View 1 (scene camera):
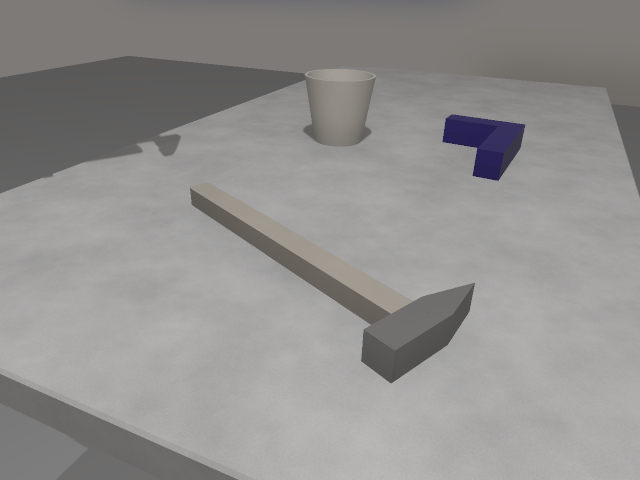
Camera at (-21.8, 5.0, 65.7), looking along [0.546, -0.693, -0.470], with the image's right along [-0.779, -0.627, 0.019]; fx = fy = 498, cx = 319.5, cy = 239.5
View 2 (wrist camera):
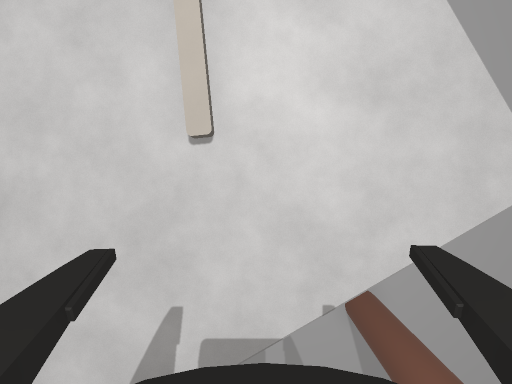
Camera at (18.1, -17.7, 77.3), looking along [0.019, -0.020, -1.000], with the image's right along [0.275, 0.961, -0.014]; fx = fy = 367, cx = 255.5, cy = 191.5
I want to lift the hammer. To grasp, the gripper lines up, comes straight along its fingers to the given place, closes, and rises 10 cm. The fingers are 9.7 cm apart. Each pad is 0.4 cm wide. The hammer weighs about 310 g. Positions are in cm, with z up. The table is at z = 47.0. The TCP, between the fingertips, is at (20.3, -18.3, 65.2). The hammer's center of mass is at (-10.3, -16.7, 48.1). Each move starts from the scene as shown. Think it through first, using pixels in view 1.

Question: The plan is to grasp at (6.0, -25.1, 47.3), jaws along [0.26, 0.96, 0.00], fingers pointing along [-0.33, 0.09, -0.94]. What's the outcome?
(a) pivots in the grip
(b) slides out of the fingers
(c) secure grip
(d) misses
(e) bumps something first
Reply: Open fingertips: (236, 219) and (327, 195)
Their height above the table: 0.3 cm
Way in: a finger hits the hammer at (230, 202).
Answer: e

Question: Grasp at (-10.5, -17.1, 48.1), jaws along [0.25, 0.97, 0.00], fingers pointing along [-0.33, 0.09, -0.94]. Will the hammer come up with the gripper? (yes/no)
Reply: Open fingertips: (334, 339) and (451, 284)
Their height above the table: 1.1 cm
Way in: clear.
The fingers overlap it by 0.7 cm from their tips.
Width at the pads: 1.9 cm
Once gripped, the pads press on it head-on.
Weight: about 310 g
Center of mass: (391, 312)
The pads can hold that.
Answer: yes

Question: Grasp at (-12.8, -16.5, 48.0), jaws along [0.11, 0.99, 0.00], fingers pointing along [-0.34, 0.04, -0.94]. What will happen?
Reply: Open fingertips: (373, 374) and (472, 298)
Their height above the table: 1.0 cm
Way in: clear.
The fingers overlap it by 1.4 cm from their tips.
Width at the pads: 8.6 cm
Once gripped, the pads press on it head-on.
Weight: about 310 g
Center of mass: (391, 312)
The pads can hold that.
Answer: It's held firmly, and lifts cleanly.

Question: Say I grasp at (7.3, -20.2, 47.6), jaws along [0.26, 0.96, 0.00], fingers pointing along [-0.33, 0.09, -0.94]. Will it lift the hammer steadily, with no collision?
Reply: Open fingertips: (178, 231) and (282, 203)
Their height above the table: 0.6 cm
Way in: clear.
The fingers overlap it by 1.2 cm from their tips.
Width at the pads: 2.0 cm
Once gripped, the pads press on it about 5° from head-on.
Weight: about 310 g
Center of mass: (391, 312)
That's more twist than the pads can resist.
Answer: No.
